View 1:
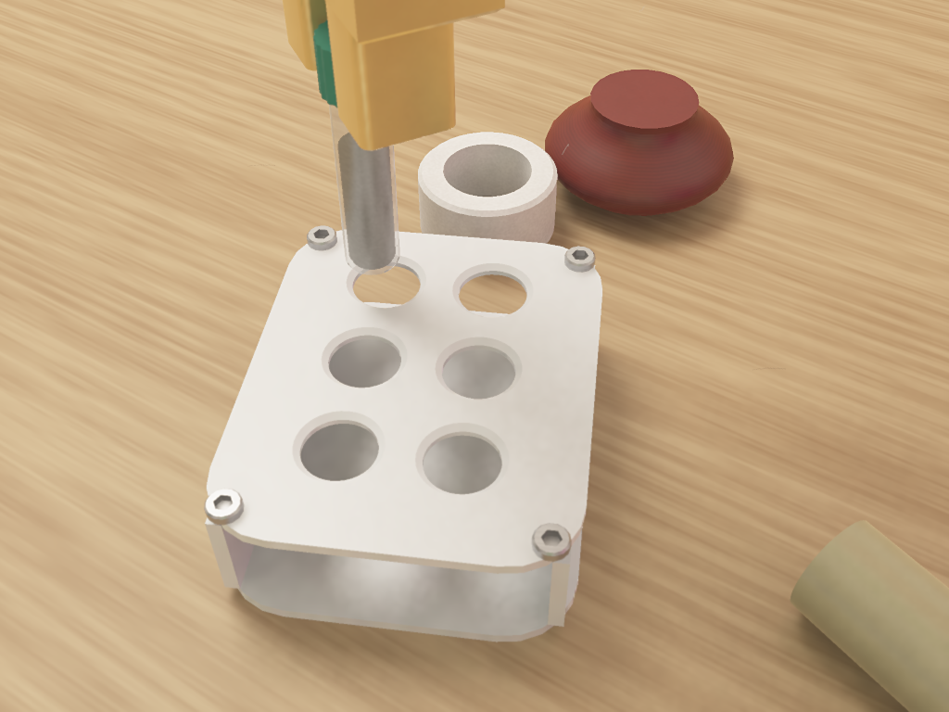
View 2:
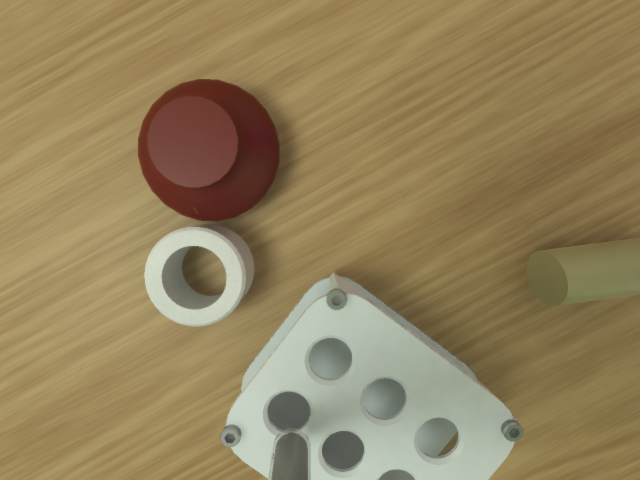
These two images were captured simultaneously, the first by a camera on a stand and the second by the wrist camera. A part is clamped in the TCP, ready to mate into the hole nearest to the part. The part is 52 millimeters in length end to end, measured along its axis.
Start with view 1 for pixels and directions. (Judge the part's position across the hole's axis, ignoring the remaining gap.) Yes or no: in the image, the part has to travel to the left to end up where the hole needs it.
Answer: No

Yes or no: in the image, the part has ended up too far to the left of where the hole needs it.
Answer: Yes

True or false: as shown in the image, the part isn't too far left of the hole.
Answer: False

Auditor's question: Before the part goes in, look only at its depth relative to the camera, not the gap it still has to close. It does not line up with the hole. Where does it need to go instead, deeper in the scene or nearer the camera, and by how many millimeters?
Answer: Deeper in the scene, 3 mm

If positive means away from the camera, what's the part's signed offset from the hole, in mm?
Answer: -3 mm
